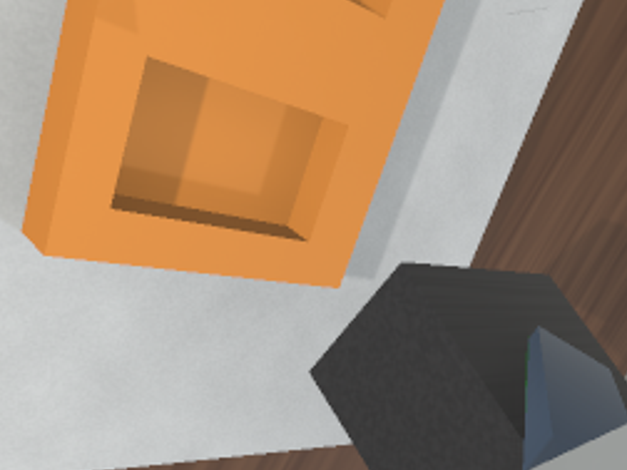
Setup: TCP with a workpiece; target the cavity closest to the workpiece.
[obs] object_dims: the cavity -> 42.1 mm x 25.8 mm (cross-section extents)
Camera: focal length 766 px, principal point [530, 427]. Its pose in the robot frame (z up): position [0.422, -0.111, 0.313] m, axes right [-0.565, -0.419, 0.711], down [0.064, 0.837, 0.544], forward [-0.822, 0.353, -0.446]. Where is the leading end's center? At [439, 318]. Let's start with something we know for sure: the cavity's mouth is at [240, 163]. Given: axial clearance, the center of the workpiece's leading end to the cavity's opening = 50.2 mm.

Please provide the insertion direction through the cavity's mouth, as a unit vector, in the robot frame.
[0.00, 0.00, -1.00]
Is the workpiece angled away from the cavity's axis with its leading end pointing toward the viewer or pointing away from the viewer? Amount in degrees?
toward, 12.5°
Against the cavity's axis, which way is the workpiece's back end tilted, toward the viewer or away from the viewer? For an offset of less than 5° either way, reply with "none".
away
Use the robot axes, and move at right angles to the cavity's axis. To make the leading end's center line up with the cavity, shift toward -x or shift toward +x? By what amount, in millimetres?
+x, 9.0 mm
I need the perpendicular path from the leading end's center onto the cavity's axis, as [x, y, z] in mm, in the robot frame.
[9.0, -5.0, 0.0]
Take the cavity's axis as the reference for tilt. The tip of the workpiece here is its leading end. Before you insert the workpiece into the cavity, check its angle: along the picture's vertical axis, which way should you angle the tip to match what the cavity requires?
Down
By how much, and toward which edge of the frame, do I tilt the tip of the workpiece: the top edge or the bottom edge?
18.6° toward the bottom edge
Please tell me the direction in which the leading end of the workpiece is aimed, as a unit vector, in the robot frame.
[0.08, -0.37, -0.93]
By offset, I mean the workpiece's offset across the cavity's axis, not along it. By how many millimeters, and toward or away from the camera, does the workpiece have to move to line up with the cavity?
10.2 mm toward the camera.
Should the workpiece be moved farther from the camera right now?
No
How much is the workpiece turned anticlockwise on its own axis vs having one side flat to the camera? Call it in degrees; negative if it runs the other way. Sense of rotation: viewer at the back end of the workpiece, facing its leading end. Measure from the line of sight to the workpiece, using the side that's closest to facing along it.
30.9
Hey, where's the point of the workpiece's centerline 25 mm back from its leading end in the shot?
[519, 437]
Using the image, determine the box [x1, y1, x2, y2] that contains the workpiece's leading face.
[308, 261, 548, 371]
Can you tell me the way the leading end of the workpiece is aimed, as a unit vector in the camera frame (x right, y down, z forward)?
[-0.55, -0.81, 0.21]
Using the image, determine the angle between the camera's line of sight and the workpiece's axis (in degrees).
67.1°
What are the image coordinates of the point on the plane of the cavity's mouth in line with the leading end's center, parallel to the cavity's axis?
[273, 197]
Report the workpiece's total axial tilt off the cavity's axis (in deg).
22.2°
